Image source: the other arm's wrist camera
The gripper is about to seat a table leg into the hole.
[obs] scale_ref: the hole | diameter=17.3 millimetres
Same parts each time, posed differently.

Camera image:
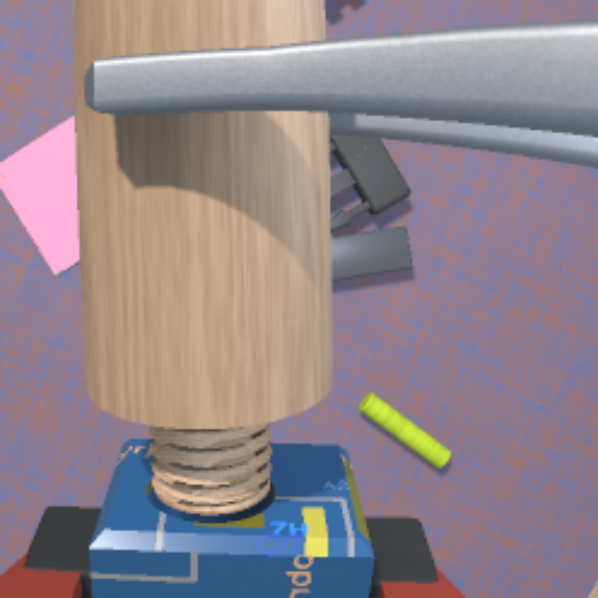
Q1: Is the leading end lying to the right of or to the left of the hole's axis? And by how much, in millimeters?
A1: 0 mm

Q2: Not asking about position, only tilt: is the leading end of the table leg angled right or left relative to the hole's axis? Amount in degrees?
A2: 2.5° right

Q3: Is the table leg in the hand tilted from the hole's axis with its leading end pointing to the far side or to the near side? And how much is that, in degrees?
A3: 1.3° to the far side
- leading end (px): (212, 487)
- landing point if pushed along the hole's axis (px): (212, 490)
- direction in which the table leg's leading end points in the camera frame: [0.02, 0.90, 0.43]

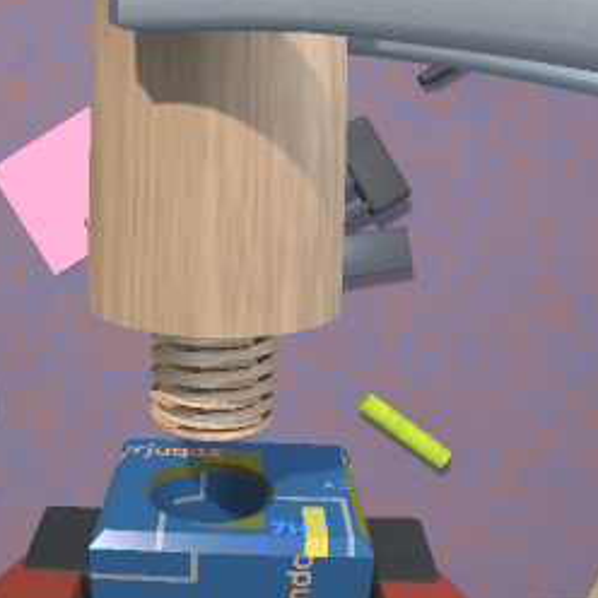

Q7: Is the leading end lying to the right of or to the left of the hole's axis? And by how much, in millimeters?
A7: 0 mm

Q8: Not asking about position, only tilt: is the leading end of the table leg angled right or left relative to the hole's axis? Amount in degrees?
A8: 0.0°

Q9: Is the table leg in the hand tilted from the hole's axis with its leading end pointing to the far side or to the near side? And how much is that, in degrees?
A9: 0.0°
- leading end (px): (212, 419)
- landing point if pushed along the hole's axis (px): (210, 490)
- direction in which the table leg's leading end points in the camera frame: [-0.02, 0.91, 0.41]

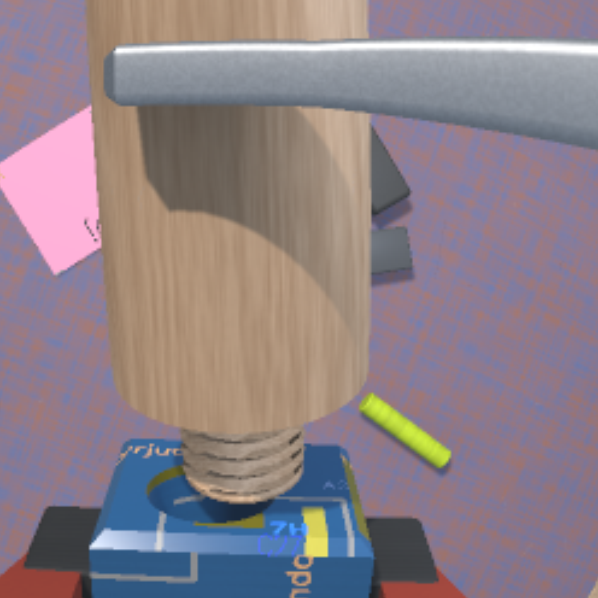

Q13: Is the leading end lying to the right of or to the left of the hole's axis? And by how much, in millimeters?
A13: 4 mm right

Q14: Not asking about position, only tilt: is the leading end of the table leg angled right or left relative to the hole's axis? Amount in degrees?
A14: 3.5° right

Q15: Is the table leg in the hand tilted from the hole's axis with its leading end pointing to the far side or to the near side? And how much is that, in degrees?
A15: 9.6° to the far side
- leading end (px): (243, 468)
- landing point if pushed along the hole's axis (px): (242, 495)
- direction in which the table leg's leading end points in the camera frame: [0.04, 0.83, 0.55]

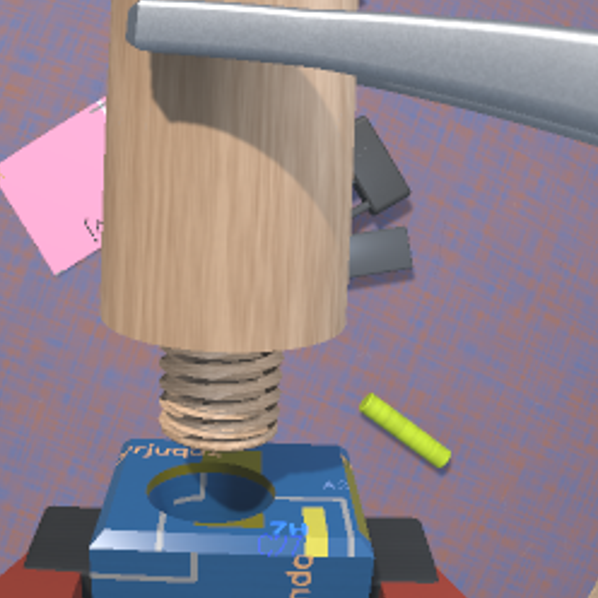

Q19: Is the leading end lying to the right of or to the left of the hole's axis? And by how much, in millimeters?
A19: 1 mm right

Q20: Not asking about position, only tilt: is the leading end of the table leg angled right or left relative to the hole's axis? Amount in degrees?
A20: 0.7° left

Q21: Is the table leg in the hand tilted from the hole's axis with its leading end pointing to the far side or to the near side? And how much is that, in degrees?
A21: 0.2° to the far side
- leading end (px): (218, 428)
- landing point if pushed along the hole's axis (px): (217, 482)
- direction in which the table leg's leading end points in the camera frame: [-0.03, 0.91, 0.41]

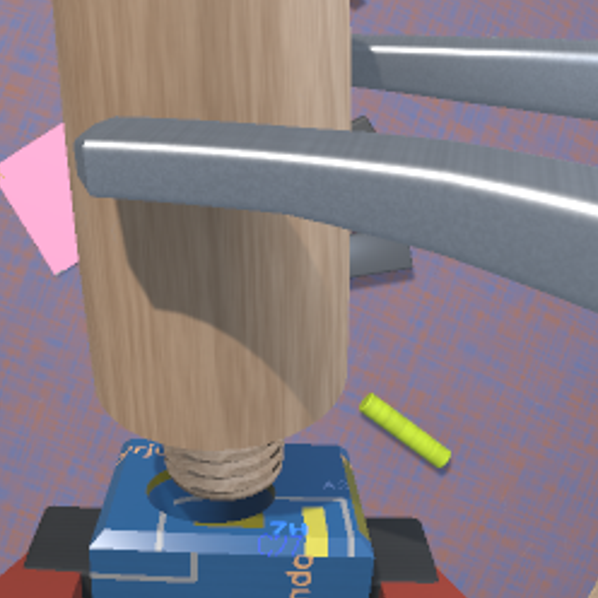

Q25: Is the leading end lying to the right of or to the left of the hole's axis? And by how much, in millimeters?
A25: 2 mm right

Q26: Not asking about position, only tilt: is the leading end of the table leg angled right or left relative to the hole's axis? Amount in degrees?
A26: 3.4° right

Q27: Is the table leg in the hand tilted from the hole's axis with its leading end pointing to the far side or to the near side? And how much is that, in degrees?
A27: 16.6° to the far side
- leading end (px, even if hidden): (224, 461)
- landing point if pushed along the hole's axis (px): (224, 486)
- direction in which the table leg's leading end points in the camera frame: [0.04, 0.76, 0.65]

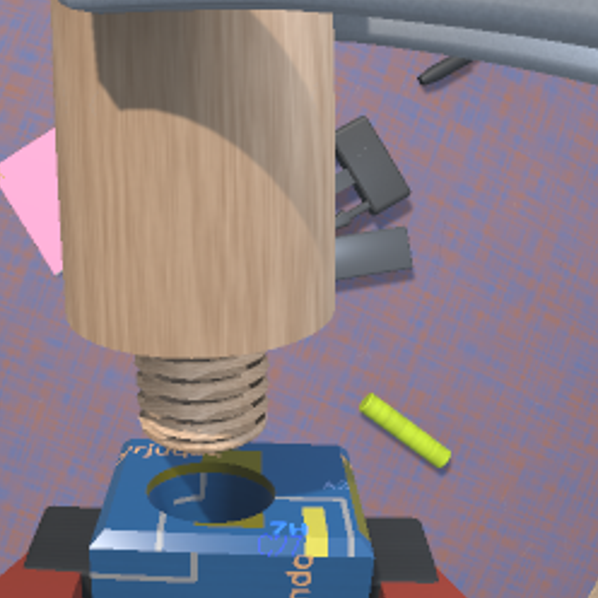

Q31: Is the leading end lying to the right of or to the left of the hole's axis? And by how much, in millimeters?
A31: 1 mm left

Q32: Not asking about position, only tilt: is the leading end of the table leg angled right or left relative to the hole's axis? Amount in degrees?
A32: 2.4° right

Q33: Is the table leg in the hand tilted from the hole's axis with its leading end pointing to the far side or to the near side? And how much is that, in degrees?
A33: 6.0° to the far side
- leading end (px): (203, 422)
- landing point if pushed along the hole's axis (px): (202, 506)
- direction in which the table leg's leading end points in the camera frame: [0.02, 0.87, 0.50]

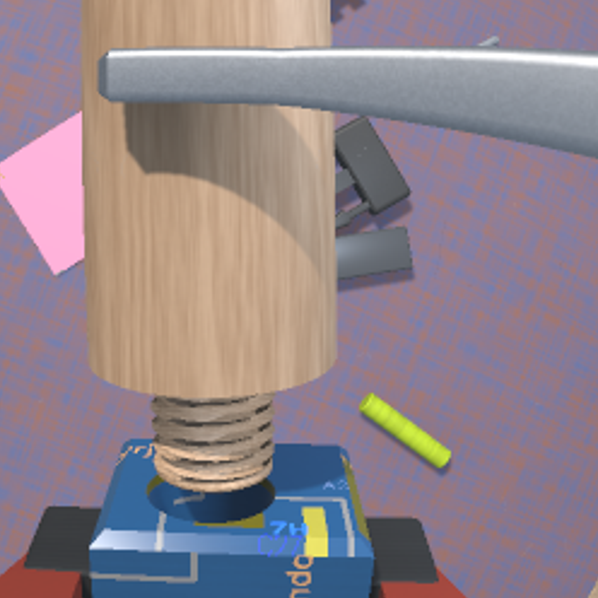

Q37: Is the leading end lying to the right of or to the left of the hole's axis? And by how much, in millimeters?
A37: 0 mm

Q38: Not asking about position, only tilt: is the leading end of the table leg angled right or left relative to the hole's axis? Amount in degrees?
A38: 2.1° right

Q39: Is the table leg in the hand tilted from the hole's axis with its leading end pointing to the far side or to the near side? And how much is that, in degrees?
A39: 0.3° to the near side
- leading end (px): (214, 466)
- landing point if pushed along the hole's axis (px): (213, 491)
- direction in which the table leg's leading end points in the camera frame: [0.02, 0.92, 0.40]

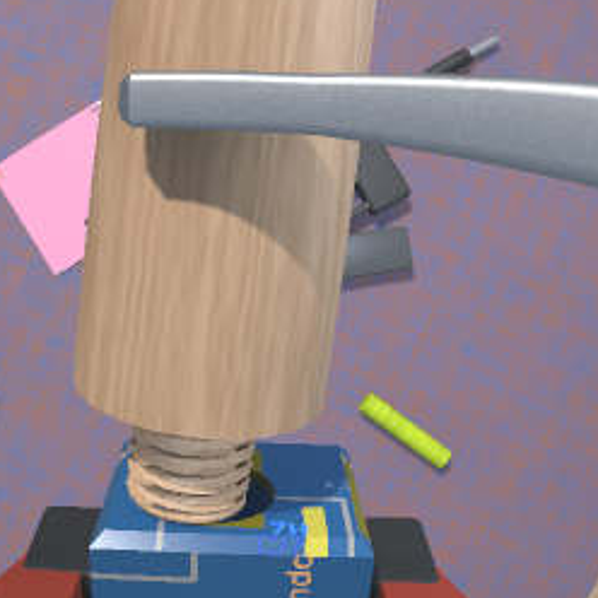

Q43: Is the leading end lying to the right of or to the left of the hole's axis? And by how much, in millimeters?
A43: 3 mm left

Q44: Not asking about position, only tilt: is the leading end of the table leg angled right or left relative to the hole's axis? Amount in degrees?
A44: 5.4° left

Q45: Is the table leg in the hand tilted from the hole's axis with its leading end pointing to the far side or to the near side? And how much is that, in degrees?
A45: 1.8° to the far side
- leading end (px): (186, 493)
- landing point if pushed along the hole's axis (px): (186, 499)
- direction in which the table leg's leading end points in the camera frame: [-0.12, 0.89, 0.43]
